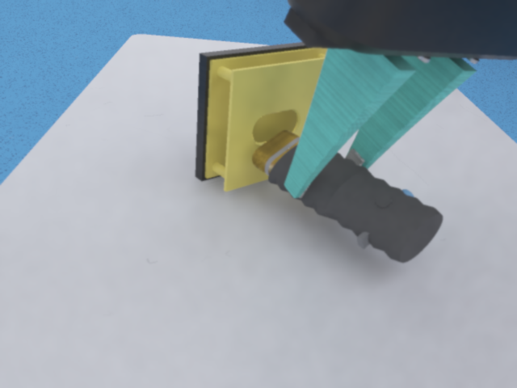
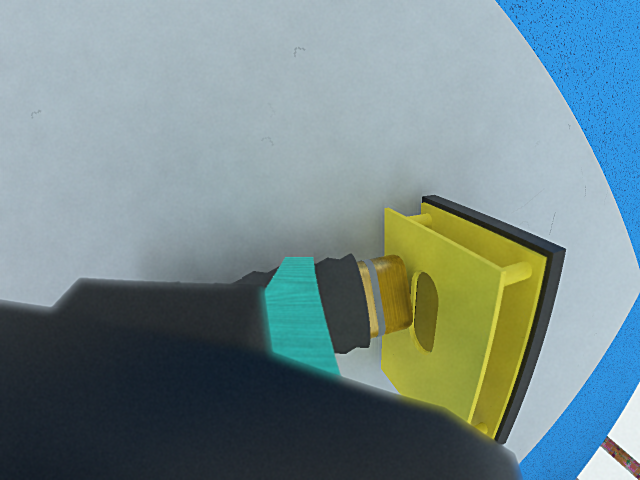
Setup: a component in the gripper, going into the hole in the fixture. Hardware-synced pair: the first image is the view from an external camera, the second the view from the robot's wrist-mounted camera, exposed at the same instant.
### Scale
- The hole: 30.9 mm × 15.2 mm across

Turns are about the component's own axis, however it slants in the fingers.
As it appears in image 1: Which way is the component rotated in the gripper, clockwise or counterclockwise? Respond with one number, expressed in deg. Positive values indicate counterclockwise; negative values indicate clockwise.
30
